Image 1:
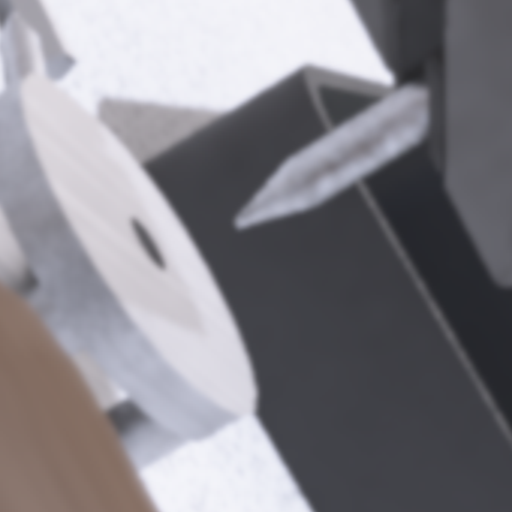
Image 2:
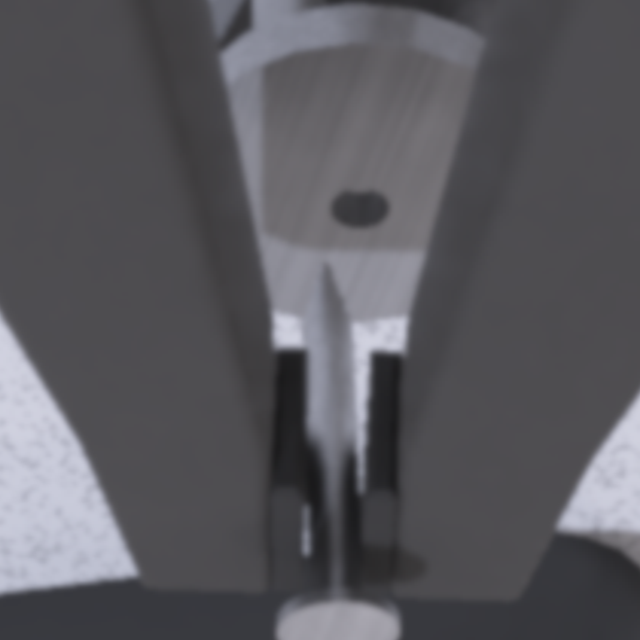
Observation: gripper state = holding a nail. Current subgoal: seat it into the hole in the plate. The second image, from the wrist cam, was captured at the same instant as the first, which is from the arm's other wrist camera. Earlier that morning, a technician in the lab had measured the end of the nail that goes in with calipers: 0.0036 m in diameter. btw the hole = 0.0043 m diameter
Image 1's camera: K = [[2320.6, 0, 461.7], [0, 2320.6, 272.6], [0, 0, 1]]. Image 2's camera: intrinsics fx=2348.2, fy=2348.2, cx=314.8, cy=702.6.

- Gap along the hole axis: 6.3 mm
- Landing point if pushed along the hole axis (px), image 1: [158, 271]
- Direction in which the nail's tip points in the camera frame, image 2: [-0.02, -0.88, 0.47]
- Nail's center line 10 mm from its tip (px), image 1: [362, 145]
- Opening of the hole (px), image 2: [360, 208]
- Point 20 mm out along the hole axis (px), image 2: [361, 432]

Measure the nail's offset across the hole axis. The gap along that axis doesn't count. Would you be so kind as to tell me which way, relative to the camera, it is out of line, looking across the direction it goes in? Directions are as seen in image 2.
Toward the camera

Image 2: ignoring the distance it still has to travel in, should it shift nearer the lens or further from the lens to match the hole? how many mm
further from the lens, 1.2 mm

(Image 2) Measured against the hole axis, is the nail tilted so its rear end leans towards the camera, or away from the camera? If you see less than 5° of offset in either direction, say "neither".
neither

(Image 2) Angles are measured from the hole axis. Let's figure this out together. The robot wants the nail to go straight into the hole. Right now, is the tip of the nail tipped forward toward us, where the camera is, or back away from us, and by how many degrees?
Forward toward us, 3 degrees.
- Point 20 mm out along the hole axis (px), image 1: [397, 92]
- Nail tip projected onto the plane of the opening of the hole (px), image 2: [326, 197]
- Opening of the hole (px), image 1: [148, 243]
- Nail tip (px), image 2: [325, 264]
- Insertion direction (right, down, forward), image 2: [0.01, -0.86, 0.51]

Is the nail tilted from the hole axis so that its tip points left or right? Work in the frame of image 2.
Left
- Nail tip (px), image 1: [236, 223]
